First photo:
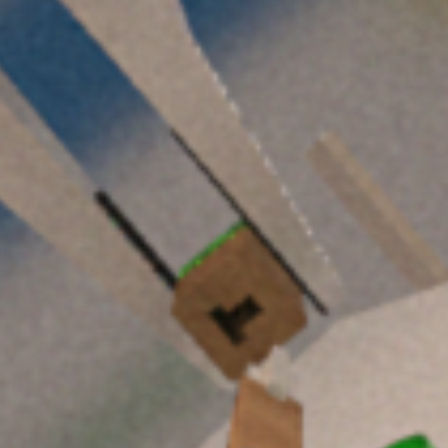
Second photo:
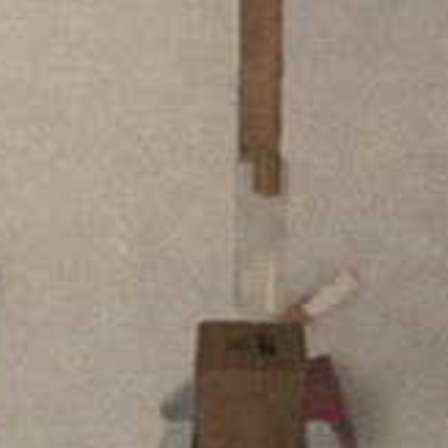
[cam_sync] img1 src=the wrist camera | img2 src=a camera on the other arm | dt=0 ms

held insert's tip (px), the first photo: (272, 366)
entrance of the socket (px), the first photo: (239, 316)
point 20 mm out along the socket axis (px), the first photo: (237, 362)
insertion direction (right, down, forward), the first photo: [0.03, -0.29, 0.96]
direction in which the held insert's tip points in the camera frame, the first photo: [0.06, -0.25, 0.97]
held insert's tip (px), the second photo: (256, 308)
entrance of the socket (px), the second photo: (251, 344)
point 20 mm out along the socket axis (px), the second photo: (253, 159)
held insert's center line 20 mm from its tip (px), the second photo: (259, 135)
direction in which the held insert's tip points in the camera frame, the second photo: [0.00, 0.84, 0.54]
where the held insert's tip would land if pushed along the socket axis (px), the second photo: (256, 318)
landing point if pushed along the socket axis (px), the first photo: (272, 364)

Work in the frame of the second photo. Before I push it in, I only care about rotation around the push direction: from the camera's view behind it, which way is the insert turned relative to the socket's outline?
Counterclockwise

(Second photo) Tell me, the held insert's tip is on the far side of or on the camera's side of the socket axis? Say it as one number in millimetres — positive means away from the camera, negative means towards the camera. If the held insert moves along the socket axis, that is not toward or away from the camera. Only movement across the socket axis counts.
+6.8

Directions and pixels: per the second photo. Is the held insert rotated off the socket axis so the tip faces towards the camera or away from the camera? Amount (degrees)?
3° away
